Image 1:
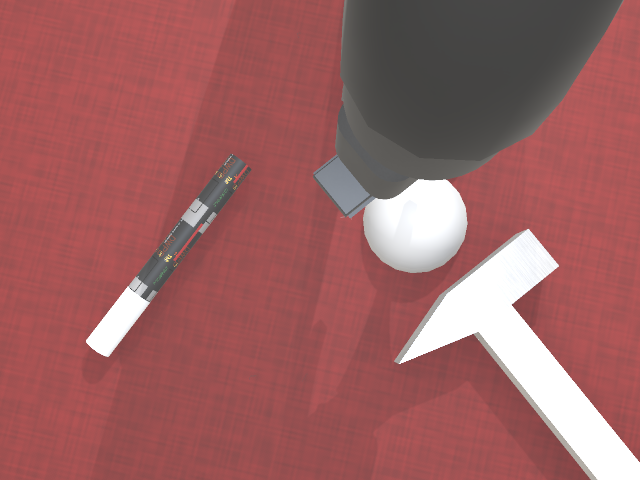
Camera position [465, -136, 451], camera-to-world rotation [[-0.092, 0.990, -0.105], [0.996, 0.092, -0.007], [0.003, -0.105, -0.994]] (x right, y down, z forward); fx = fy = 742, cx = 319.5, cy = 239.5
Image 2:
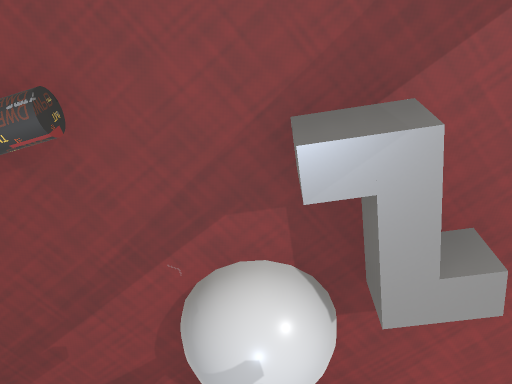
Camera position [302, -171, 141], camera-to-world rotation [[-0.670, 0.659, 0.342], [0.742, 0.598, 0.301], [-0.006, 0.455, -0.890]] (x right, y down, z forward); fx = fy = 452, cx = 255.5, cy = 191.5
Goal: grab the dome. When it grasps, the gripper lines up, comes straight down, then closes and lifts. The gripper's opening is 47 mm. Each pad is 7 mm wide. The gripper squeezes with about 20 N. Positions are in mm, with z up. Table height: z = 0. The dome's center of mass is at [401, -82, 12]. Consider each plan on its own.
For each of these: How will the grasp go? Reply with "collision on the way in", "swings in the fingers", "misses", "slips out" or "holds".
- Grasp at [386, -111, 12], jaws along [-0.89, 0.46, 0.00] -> misses
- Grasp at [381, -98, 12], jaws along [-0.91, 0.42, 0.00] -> collision on the way in
